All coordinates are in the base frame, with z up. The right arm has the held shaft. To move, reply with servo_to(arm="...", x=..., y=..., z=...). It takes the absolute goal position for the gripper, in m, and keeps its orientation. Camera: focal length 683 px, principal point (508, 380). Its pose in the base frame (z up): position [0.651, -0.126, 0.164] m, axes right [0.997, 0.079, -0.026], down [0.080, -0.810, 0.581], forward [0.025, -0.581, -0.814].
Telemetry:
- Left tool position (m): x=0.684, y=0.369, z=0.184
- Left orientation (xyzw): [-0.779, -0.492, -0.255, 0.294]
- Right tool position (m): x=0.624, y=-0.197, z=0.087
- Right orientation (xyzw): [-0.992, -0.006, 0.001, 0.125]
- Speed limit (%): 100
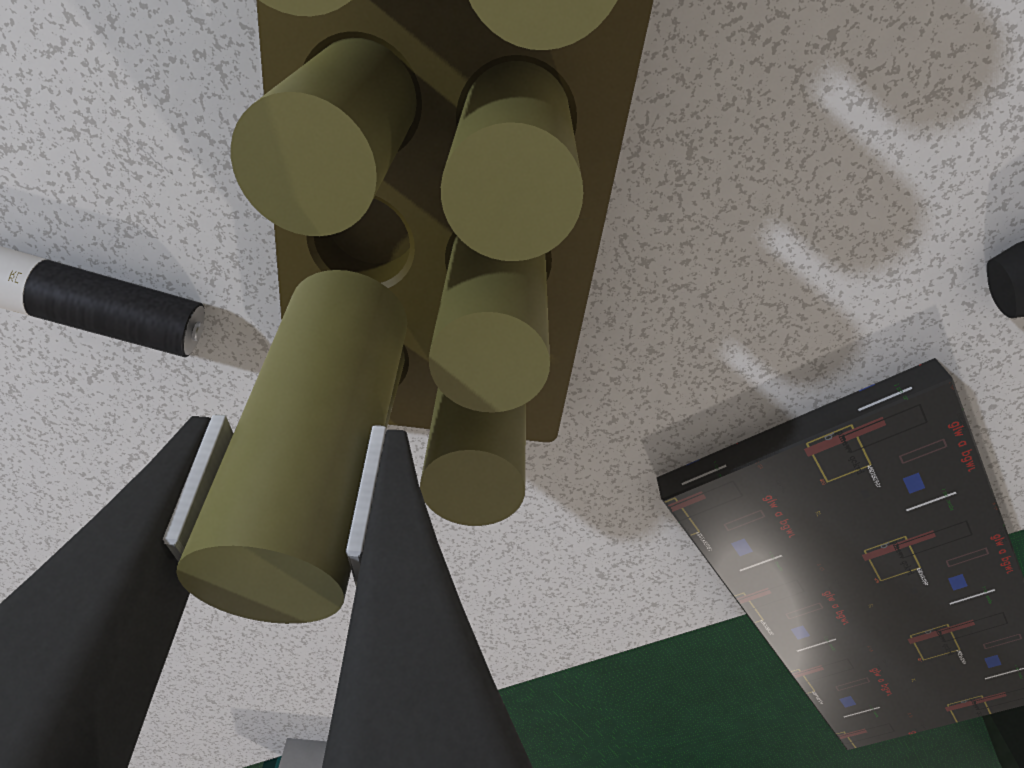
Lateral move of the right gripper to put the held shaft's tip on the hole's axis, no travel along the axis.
servo_to(arm="right", x=0.620, y=-0.197, z=0.087)
